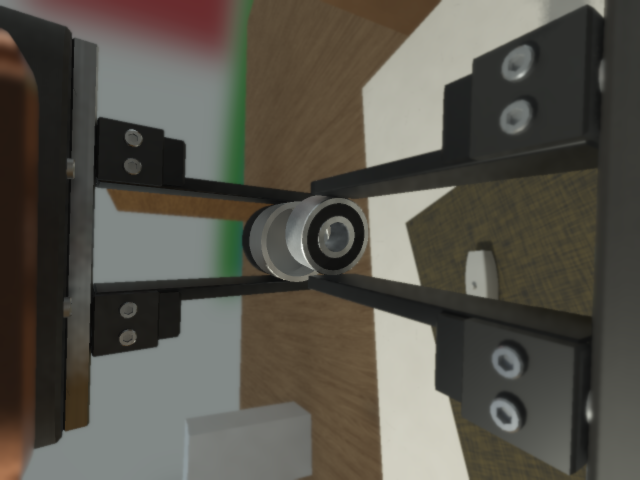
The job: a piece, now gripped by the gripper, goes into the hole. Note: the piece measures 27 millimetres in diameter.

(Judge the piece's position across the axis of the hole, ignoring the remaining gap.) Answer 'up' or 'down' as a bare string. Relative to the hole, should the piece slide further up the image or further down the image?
down

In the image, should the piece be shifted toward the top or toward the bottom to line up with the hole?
Toward the bottom

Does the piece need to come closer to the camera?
Yes.

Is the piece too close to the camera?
No.

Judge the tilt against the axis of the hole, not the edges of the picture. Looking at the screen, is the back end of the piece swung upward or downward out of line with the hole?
downward

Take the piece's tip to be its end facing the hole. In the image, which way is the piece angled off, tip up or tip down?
Tip up

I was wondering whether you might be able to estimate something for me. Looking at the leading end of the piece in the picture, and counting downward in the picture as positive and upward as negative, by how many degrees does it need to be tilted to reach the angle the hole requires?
+7°
